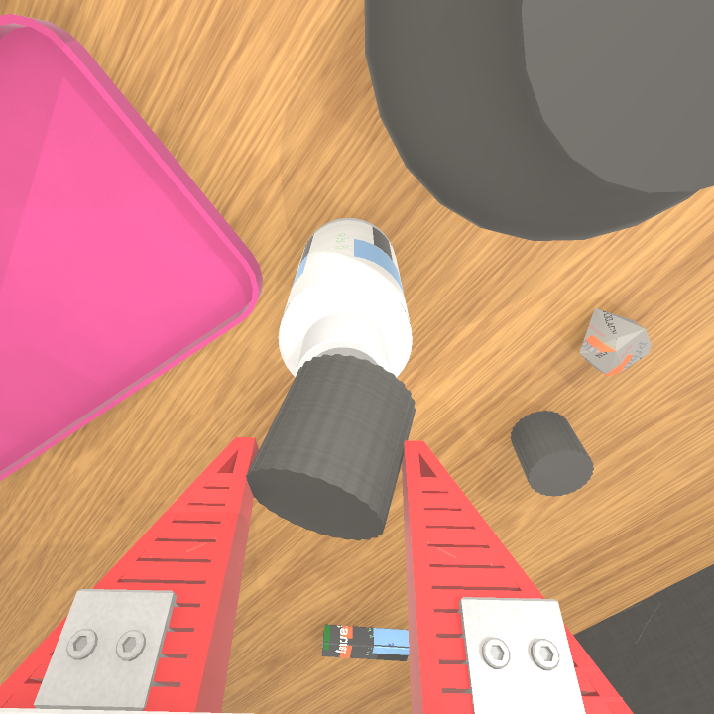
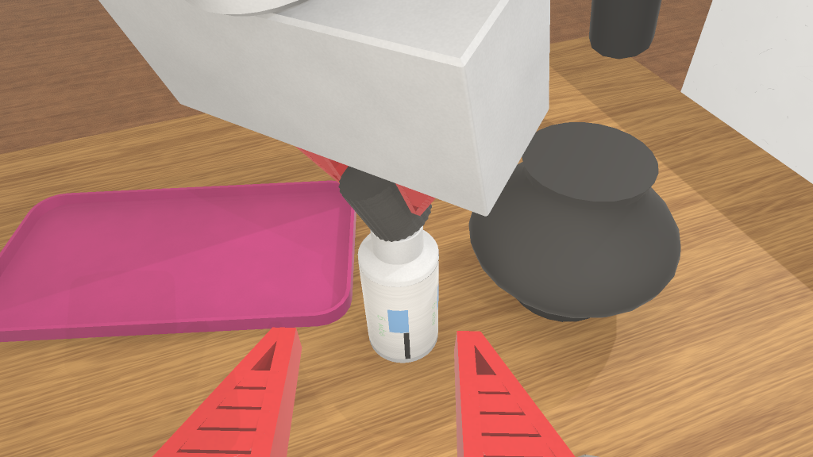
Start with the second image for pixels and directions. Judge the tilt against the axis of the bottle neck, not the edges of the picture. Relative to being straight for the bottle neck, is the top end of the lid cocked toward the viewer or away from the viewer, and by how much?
Toward the viewer, 5°
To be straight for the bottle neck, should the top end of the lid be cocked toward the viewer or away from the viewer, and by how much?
Away from the viewer, 5°
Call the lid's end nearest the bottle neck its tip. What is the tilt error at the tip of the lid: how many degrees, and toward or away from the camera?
5° away from the camera
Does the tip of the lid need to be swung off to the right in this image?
No.
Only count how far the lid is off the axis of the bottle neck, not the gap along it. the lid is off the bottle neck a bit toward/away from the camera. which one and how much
toward, 2 mm
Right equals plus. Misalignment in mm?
3 mm
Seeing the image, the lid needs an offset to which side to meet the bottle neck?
The left
